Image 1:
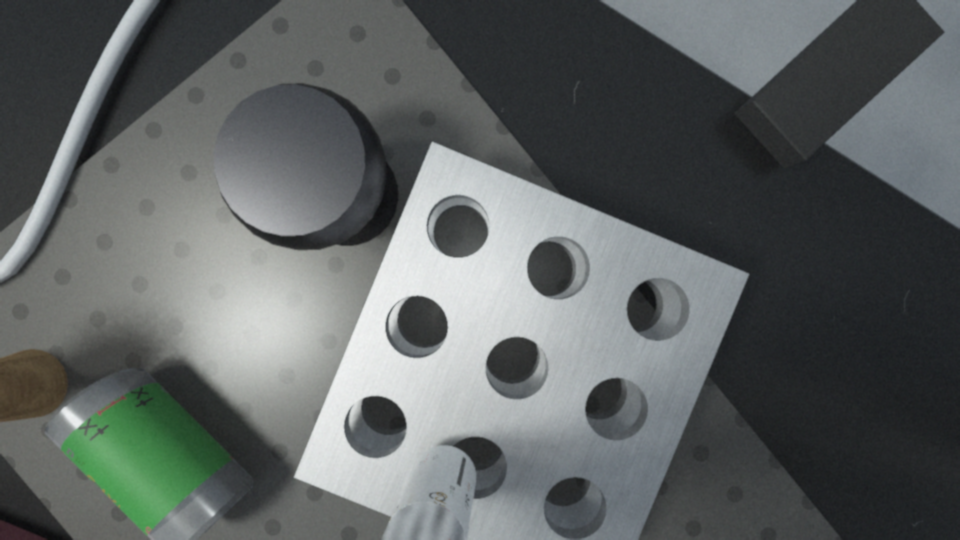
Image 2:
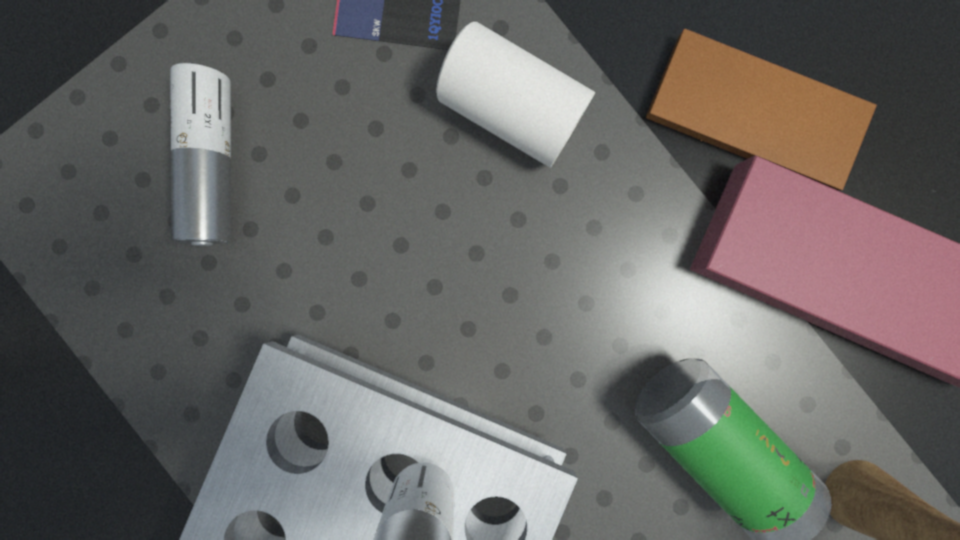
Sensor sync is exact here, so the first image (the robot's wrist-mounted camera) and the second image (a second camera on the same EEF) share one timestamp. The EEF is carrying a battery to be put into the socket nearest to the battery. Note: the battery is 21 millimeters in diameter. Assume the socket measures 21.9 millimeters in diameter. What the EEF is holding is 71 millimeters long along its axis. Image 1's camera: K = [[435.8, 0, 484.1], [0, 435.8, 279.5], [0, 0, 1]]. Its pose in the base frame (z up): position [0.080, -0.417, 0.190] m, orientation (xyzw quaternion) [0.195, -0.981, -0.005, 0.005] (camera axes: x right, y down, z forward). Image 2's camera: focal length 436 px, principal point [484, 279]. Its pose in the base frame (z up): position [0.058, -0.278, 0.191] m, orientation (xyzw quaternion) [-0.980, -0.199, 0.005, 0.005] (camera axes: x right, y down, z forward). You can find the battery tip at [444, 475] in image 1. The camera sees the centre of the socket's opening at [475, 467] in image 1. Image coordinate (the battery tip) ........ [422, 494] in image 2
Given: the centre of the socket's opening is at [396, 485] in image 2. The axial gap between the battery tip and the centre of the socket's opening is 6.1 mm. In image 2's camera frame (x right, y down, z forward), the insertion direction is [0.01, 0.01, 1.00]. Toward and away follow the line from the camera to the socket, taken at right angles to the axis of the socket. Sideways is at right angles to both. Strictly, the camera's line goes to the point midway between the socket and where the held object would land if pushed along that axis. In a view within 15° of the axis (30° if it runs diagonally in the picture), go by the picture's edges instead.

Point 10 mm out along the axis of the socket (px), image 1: [475, 481]
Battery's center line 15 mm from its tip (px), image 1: [437, 501]
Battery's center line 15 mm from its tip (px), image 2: [418, 516]
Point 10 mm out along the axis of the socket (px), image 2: [389, 499]
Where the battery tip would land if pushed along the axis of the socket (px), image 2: [425, 485]
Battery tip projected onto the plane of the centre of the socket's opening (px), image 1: [446, 467]
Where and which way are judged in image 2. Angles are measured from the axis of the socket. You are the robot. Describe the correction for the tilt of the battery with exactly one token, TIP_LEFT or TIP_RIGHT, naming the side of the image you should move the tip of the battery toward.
TIP_RIGHT
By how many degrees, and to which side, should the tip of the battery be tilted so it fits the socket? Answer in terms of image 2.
3° to the right
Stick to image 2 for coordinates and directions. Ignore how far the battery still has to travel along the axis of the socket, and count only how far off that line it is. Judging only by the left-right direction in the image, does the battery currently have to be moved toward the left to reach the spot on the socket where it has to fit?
Yes
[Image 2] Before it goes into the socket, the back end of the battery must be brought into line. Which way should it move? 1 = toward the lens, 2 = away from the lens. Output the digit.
2
